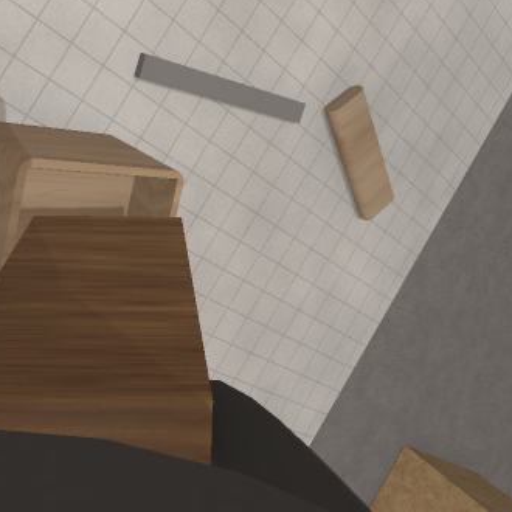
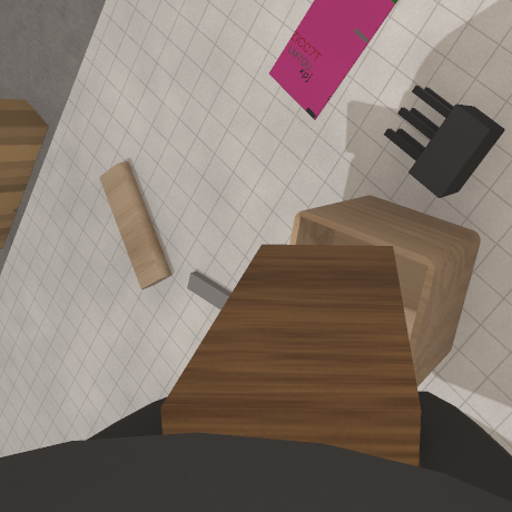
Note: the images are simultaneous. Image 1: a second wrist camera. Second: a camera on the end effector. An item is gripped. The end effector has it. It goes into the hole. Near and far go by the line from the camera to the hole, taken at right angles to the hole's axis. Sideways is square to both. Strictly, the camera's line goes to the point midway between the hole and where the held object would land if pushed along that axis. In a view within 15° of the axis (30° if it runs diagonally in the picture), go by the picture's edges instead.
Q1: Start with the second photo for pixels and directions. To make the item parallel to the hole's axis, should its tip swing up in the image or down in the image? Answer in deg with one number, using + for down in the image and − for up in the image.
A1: 20

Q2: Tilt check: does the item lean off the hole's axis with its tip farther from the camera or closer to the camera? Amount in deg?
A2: 22° farther

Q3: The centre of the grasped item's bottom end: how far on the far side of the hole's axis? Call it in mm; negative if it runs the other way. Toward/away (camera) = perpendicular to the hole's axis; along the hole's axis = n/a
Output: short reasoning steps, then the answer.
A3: The second photo: tip at [327, 306], hole at [345, 307]
The first photo: tip at [108, 285], hole at [92, 251]
Let g be the gap along the axis, d the offset away from the second photo's camera, and s the offset downward in the second photo
s ≈ -2.6 mm
In the second photo it looks 4.0 mm out along the axis: 0.58 g + 0.81 d + 0.01 s = 4.0
In the first photo it looks 2.8 mm across the axis (down is positive): -1.0 d - 0.08 s = 2.8
Solving: g = 10.6 mm, d = -2.6 mm
Answer: -2.6

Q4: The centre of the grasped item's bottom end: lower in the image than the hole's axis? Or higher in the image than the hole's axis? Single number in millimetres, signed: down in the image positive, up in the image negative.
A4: -2.6

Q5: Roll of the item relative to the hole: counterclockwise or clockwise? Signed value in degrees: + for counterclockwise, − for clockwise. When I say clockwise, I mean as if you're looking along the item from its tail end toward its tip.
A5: 11
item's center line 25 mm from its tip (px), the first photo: [98, 341]
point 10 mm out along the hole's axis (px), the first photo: [109, 269]
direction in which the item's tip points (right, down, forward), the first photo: [-0.01, -0.19, 0.98]
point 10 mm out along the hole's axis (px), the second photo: [326, 318]
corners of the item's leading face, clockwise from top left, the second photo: [261, 244], [393, 245], [390, 366], [264, 364]
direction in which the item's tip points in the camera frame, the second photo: [-0.01, -0.19, 0.98]
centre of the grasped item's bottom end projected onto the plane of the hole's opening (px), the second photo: [348, 295]
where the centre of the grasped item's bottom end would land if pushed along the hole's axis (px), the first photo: [89, 265]

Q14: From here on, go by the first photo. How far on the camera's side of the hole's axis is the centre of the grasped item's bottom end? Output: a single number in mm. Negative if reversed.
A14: -2.4

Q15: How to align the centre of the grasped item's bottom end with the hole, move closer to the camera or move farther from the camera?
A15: closer
